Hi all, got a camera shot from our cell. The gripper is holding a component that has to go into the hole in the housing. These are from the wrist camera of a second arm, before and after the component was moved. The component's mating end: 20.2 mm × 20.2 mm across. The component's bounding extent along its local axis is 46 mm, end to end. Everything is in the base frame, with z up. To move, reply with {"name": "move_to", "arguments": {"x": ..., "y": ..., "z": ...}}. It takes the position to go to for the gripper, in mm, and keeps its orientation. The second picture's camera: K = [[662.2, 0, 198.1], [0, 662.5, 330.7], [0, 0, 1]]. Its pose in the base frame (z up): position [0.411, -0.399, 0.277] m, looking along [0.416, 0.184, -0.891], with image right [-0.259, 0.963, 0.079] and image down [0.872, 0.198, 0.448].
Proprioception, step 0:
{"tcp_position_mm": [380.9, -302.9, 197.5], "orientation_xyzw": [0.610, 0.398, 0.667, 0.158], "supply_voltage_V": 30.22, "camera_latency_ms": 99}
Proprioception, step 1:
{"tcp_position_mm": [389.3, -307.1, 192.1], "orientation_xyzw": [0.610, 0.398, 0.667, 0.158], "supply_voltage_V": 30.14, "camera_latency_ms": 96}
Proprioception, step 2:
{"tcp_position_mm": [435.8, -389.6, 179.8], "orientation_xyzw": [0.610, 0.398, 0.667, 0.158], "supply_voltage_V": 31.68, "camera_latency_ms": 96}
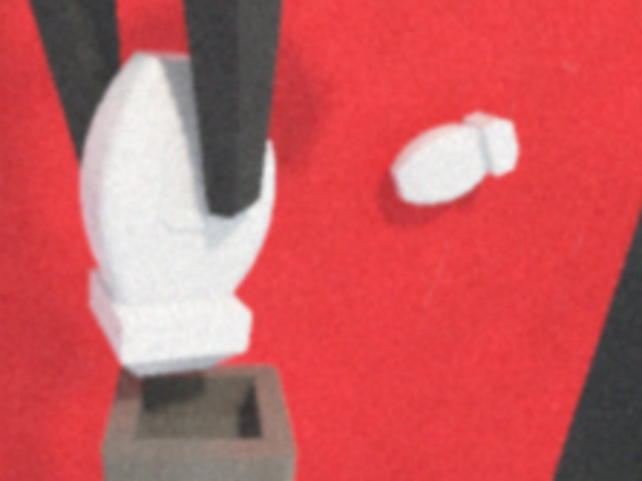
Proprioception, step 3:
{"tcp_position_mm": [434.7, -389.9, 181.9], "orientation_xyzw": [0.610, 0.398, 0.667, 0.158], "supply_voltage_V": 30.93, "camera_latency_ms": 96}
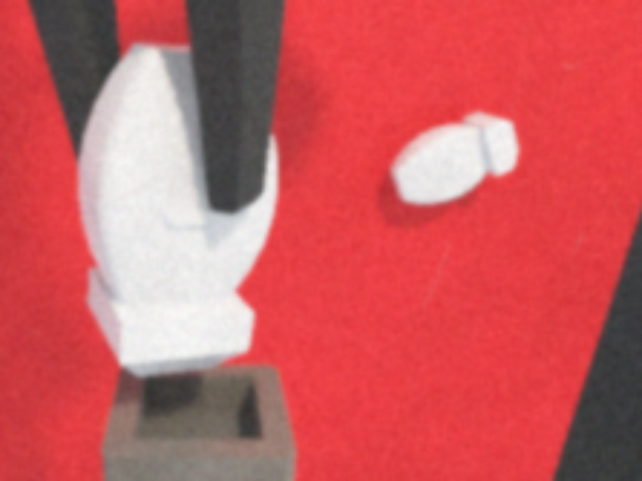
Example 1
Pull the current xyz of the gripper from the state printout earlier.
[434.7, -389.9, 181.9]
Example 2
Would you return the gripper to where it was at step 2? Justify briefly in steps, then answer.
Now at [434.7, -389.9, 181.9]
Move by [1.1, 0.3, -2.1]
x: 434.7 + 1.1 = 435.8
y: -389.9 + 0.3 = -389.6
z: 181.9 - 2.1 = 179.8
Answer: {"name": "move_to", "arguments": {"x": 435.8, "y": -389.6, "z": 179.8}}
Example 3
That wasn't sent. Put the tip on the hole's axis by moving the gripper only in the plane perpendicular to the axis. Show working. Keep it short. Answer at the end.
Now at [434.7, -389.9, 181.9]
Move by [-1.6, 5.7, 0.9]
x: 434.7 - 1.6 = 433.1
y: -389.9 + 5.7 = -384.2
z: 181.9 + 0.9 = 182.8
Answer: {"name": "move_to", "arguments": {"x": 433.1, "y": -384.2, "z": 182.8}}
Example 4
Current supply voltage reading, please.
30.93 V
